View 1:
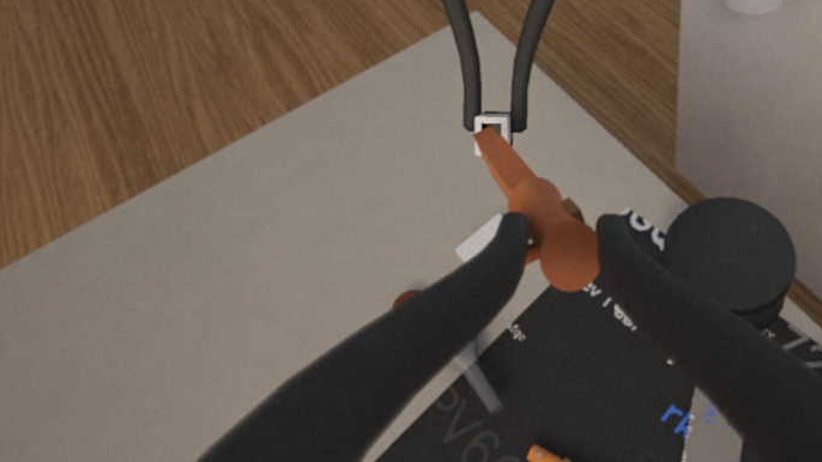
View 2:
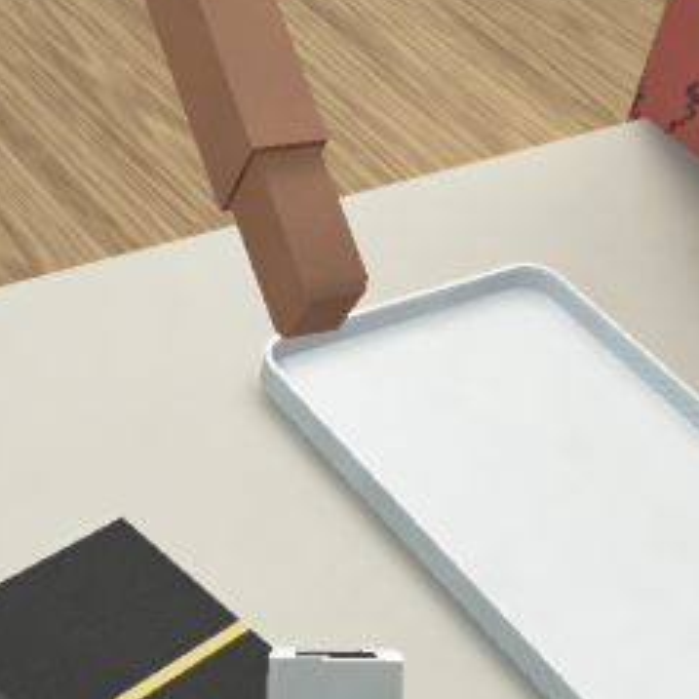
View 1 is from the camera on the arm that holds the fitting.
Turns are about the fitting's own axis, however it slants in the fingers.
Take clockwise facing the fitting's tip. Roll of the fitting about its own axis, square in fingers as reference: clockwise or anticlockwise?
clockwise

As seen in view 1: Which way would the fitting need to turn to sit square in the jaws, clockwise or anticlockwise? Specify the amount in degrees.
20° clockwise
